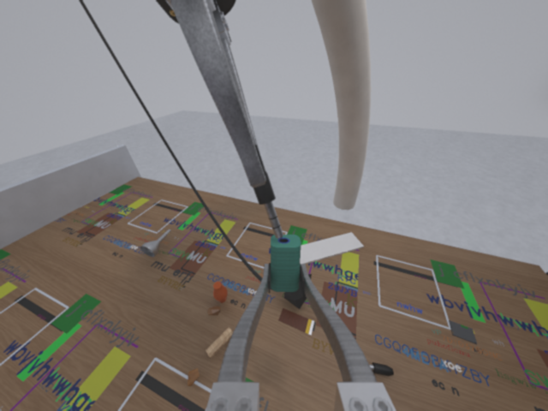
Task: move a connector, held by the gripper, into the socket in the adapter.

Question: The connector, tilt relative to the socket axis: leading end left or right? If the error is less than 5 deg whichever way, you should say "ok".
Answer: right
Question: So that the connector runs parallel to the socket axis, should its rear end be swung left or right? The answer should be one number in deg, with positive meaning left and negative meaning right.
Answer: -18
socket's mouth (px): [283, 240]
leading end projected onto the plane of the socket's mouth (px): [279, 242]
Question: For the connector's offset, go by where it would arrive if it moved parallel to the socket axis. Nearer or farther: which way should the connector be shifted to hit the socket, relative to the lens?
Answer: Farther
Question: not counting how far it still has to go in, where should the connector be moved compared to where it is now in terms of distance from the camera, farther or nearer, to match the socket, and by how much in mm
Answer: farther, 2.7 mm
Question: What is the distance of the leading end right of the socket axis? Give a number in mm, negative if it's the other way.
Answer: -3.0
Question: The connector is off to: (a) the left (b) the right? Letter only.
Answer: a
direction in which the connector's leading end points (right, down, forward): [0.31, 0.90, 0.30]
